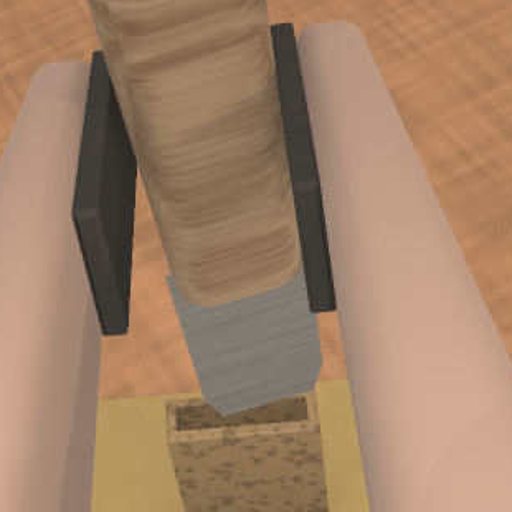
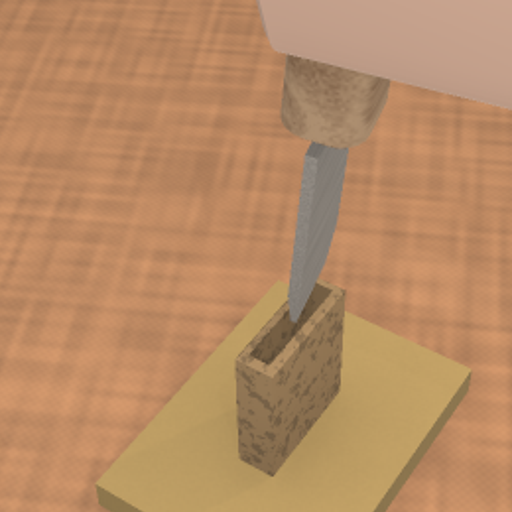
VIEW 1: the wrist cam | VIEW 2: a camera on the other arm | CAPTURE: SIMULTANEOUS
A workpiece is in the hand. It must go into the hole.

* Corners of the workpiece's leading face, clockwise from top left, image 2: (320, 261), (325, 262), (296, 322), (290, 320)
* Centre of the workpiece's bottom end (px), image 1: (267, 400)
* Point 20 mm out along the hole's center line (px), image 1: (226, 335)
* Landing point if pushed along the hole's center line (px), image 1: (269, 414)
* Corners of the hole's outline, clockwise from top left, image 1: (175, 407), (305, 396), (308, 420), (176, 431)
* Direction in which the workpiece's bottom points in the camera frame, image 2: [-0.04, 0.64, 0.77]
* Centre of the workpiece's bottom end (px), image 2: (308, 291)
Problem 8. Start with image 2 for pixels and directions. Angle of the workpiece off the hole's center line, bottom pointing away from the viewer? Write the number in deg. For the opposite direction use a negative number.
4
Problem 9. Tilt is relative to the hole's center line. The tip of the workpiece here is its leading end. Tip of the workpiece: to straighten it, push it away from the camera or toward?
Toward
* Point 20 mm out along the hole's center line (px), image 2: (292, 231)
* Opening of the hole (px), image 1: (241, 413)
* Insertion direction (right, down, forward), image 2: [0.03, 0.70, 0.71]
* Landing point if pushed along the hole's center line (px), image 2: (308, 307)
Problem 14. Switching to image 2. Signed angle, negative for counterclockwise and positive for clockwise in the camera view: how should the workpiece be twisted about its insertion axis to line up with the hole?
12°
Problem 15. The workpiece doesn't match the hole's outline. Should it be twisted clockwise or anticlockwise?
clockwise
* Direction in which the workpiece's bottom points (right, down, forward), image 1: [0.21, 0.63, 0.75]
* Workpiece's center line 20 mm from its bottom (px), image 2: (320, 205)
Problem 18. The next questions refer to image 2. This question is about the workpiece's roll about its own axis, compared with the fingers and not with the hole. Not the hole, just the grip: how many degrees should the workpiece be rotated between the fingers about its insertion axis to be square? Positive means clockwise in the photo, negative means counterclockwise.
12°
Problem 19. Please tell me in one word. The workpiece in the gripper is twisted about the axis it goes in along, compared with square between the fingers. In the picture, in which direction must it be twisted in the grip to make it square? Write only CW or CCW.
CW
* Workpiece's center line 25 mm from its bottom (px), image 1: (247, 314)
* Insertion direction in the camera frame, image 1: [0.18, 0.71, 0.68]
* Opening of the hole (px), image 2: (291, 322)
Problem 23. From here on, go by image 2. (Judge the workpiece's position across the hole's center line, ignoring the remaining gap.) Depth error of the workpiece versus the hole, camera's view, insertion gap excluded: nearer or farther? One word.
farther
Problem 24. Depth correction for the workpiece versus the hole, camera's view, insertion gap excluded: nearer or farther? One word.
nearer
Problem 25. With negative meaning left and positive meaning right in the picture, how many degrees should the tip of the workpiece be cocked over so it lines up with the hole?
4°
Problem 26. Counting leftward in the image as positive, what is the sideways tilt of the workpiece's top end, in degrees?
-4°
